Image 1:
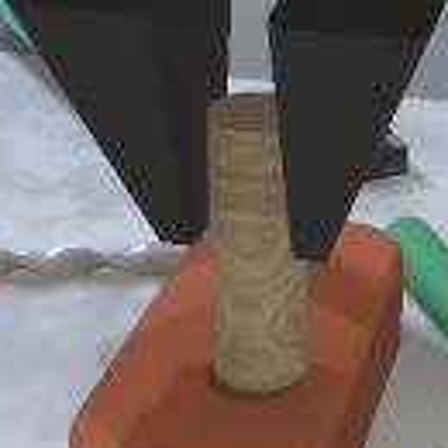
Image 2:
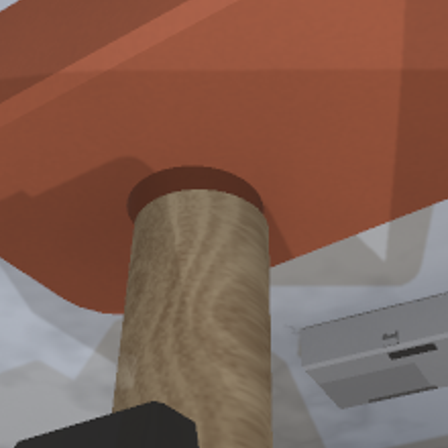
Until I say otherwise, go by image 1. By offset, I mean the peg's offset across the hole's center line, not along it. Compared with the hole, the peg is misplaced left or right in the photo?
Right
